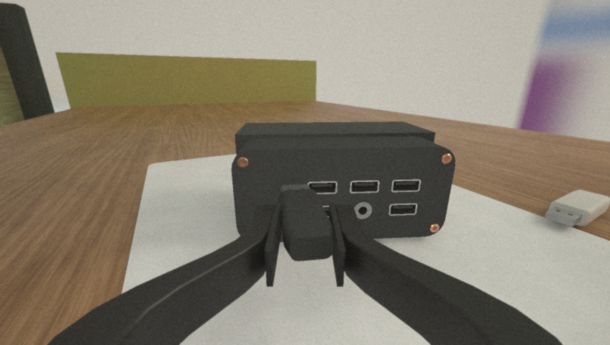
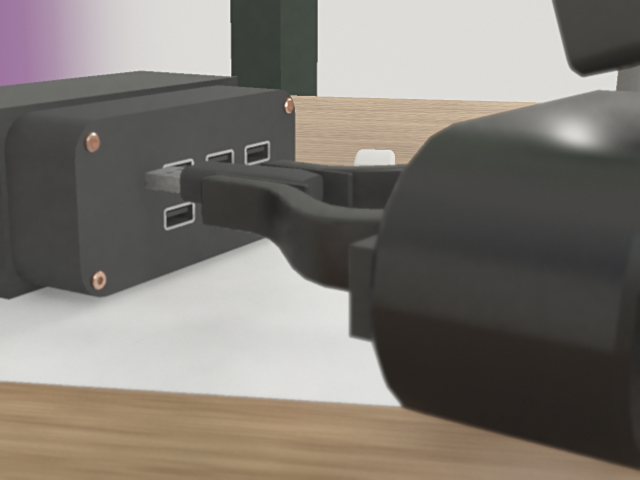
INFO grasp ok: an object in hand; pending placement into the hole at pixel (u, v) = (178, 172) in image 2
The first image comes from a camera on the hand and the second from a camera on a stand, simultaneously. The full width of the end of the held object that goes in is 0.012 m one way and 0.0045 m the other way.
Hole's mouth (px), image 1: [322, 187]
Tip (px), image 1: [295, 189]
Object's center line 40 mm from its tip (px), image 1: [308, 236]
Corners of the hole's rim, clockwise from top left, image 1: [308, 183], [335, 182], [335, 192], [308, 193]
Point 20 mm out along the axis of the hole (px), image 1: [328, 206]
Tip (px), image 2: [157, 177]
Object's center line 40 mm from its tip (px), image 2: [288, 190]
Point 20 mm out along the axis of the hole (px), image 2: [236, 179]
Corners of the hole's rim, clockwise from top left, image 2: [164, 167], [191, 160], [192, 177], [164, 184]
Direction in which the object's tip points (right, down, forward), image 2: [-0.89, -0.10, 0.44]
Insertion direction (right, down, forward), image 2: [-0.86, -0.13, 0.49]
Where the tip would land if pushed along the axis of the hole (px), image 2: [149, 176]
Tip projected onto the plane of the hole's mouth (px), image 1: [294, 186]
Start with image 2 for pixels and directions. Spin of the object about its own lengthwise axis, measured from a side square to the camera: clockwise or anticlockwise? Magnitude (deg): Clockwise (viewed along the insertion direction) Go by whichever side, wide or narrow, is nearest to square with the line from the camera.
Anticlockwise, 12.6°
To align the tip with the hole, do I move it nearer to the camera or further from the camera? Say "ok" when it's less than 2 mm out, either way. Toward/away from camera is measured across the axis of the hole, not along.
Further
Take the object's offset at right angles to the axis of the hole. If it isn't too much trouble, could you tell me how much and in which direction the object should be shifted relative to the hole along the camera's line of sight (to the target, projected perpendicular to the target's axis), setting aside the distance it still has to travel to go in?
12.6 mm away from the camera
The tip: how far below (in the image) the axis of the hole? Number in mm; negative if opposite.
+2.1
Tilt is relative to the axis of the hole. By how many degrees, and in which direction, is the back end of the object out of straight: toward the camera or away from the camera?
3.8°, away from the camera
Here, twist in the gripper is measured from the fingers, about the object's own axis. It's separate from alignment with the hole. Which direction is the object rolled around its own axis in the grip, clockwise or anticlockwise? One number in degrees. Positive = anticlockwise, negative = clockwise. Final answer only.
+0.1
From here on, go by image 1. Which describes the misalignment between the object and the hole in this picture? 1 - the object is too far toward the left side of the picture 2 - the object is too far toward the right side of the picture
1
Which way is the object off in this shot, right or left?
It's off to the left.
